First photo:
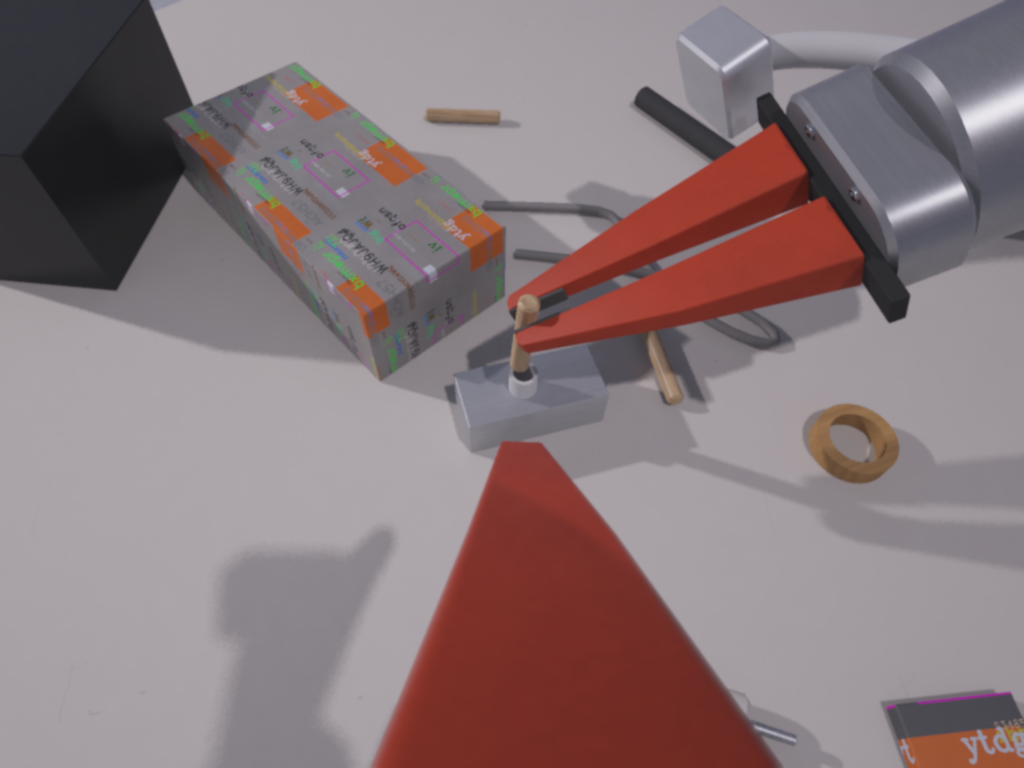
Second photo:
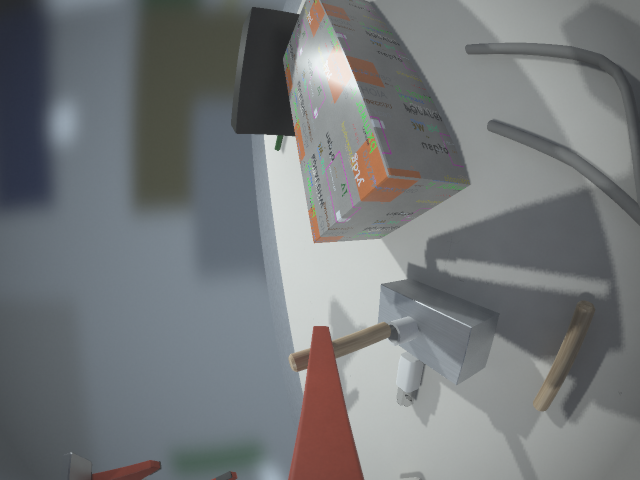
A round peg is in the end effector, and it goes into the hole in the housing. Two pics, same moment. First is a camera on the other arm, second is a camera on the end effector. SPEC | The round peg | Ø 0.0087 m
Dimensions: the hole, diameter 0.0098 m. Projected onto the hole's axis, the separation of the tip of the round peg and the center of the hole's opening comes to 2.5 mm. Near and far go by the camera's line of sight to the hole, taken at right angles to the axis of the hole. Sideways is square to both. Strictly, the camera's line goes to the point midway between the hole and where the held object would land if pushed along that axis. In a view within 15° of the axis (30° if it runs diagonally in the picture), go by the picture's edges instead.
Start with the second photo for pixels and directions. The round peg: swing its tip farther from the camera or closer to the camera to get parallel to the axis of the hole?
farther
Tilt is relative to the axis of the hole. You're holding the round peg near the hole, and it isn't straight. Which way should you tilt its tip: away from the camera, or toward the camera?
away
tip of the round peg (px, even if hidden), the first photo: [519, 365]
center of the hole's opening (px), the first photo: [523, 372]
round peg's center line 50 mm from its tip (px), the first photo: [529, 303]
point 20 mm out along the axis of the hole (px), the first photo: [525, 346]
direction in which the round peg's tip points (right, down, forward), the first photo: [-0.07, 0.45, 0.89]
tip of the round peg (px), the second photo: [387, 328]
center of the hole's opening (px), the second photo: [392, 333]
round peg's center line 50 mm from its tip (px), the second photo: [293, 363]
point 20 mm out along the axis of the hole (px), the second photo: [358, 343]
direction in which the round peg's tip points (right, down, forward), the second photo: [0.91, -0.18, 0.38]
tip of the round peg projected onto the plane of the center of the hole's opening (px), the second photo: [391, 327]
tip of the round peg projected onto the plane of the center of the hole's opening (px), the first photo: [519, 368]
